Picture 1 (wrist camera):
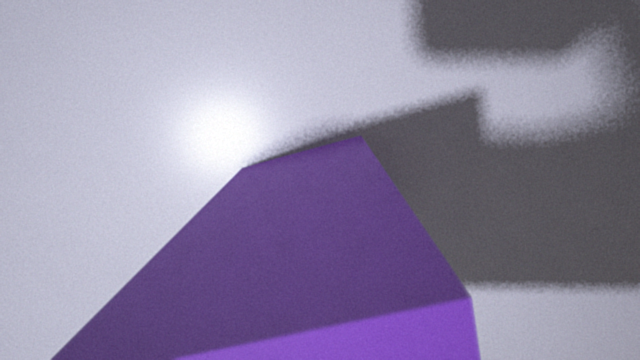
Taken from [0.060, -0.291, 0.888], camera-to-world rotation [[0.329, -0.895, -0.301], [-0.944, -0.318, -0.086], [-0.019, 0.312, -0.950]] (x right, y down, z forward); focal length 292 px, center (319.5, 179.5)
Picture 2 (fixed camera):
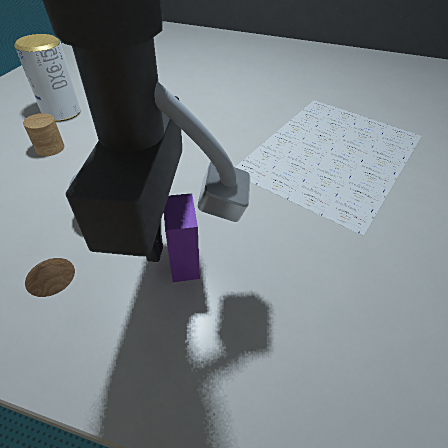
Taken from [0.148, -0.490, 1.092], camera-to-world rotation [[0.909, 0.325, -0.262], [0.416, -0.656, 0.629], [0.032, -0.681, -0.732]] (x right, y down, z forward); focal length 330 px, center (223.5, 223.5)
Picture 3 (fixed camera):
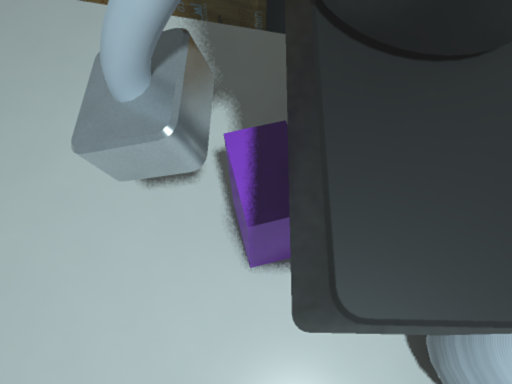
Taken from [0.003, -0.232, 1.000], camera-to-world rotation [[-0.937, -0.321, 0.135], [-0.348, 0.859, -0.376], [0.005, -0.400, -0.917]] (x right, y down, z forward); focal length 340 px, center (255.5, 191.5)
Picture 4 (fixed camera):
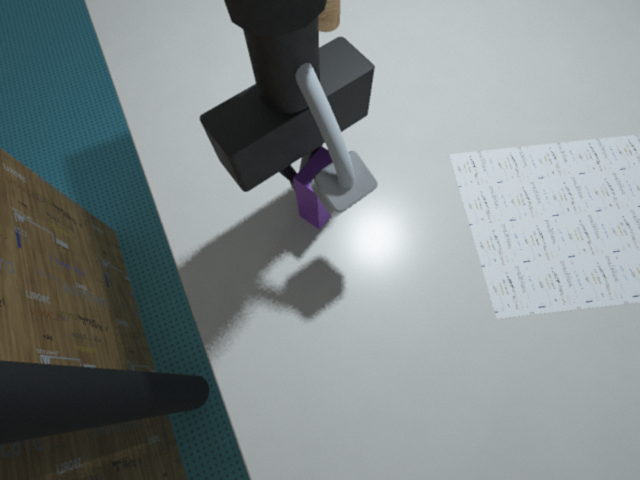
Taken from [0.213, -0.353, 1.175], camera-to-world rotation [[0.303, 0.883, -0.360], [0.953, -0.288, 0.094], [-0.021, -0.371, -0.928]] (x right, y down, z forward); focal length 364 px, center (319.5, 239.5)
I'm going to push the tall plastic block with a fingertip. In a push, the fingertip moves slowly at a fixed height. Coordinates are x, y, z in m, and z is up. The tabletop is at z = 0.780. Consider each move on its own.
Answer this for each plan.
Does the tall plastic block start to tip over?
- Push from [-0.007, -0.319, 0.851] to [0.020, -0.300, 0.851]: Yes
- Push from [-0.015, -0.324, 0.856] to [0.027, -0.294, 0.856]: Yes
